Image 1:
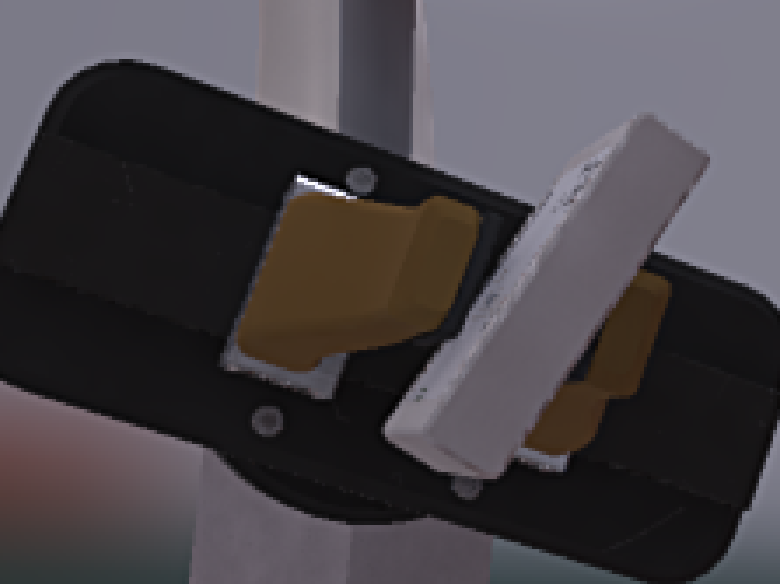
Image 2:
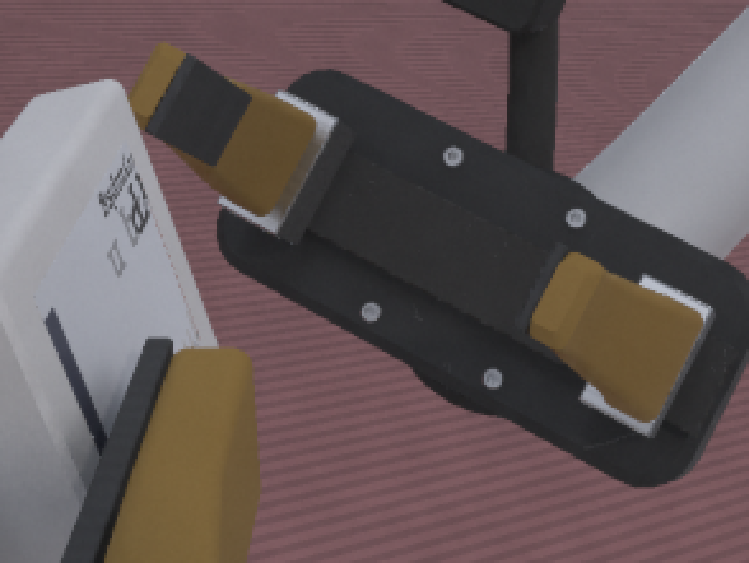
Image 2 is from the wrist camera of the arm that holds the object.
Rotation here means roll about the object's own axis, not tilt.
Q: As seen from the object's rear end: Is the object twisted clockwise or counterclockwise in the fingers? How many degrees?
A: 14.2° counterclockwise
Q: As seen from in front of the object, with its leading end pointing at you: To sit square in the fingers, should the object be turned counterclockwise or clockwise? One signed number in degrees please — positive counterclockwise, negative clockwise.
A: 14.2
